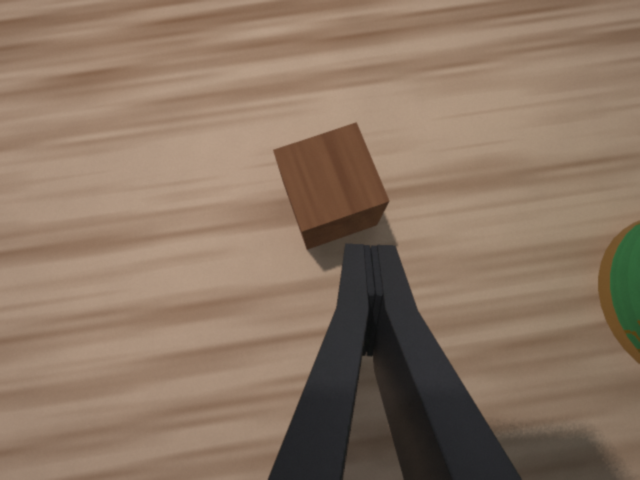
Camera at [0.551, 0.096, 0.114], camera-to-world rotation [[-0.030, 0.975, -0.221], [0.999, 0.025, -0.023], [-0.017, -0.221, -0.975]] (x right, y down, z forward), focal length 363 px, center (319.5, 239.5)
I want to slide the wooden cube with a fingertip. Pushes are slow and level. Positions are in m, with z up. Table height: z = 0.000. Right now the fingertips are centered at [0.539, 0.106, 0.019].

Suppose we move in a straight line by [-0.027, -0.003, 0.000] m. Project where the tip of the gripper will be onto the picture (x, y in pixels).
[356, 180]

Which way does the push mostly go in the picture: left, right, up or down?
up

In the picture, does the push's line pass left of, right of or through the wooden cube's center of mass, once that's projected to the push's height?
Right of it

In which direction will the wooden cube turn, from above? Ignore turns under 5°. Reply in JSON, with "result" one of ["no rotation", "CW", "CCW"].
{"result": "CCW"}
